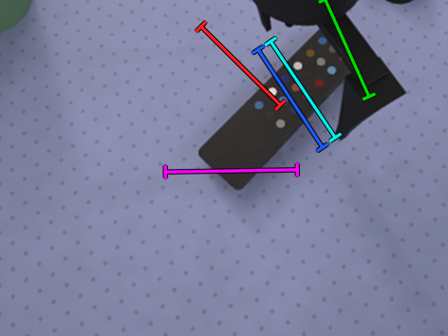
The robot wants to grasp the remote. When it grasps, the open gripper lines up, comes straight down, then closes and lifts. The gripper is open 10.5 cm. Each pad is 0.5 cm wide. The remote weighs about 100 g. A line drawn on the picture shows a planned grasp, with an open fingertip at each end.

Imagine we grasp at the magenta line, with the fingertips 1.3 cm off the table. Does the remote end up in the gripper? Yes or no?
No
